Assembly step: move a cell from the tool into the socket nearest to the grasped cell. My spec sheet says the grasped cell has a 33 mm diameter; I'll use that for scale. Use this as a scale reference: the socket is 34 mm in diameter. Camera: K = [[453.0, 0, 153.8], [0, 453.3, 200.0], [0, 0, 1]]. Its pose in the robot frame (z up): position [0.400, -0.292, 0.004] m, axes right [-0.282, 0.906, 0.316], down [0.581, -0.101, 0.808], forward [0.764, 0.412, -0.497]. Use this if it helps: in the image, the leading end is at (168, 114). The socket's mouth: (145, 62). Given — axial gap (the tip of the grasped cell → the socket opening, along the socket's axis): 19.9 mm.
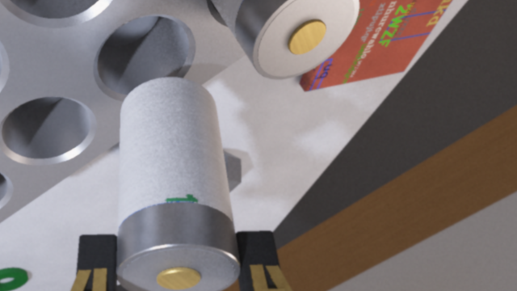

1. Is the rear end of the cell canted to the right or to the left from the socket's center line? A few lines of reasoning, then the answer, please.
Leading end at (168, 114)
50 mm back along its center line: (176, 240)
If it were straight, that would be at (225, 238)
The difference has a component of 45.1 px to the left
At about 3.52 px/mm, that's 45.1 / 3.52 = 12.8 mm
Its rear end leans asin(12.8 / 50) = 15° that way, so its leading end points to the right
Final answer: Left
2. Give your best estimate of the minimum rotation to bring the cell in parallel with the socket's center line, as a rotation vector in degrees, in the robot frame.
[-17, -1, 0]
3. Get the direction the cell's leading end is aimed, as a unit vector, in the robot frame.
[-0.02, 0.30, -0.95]
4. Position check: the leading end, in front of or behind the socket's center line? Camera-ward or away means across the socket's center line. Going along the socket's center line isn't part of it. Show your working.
Leading end at (168, 114), socket at (145, 62)
Gap along the axis ≈ 19.9 mm
Pushed straight in, it lands at (150, 75)
Its miss has a component of 14.3 px away from the viewer
Scale that way ≈ 2.04 px/mm
Offset = 14.3 / 2.04 = 7.0 mm
Final answer: Behind
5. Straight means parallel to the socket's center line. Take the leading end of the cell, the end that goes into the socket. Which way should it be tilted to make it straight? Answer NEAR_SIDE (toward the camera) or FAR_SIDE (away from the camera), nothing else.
NEAR_SIDE
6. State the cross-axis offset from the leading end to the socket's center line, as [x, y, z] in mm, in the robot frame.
[-6.0, -3.7, 0.0]
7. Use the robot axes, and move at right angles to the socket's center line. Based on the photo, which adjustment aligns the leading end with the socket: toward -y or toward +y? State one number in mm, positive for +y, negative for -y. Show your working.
Move to the right ≈ 0.5 mm, along [-0.58, 0.81, 0.00]
Move away from the viewer ≈ -7.0 mm, along [0.81, 0.58, 0.00]
y: 0.5 × 0.81 + -7.0 × 0.58 = -3.7 mm
Final answer: -3.7
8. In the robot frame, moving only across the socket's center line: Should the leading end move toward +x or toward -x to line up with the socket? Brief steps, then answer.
Move to the right ≈ 0.5 mm, along [-0.58, 0.81, 0.00]
Move away from the viewer ≈ -7.0 mm, along [0.81, 0.58, 0.00]
x: 0.5 × -0.58 + -7.0 × 0.81 = -6.0 mm
Final answer: -x
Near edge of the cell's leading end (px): (153, 78)
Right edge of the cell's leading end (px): (215, 101)
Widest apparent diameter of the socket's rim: 97 px
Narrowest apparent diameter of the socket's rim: 72 px
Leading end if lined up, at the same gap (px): (164, 101)
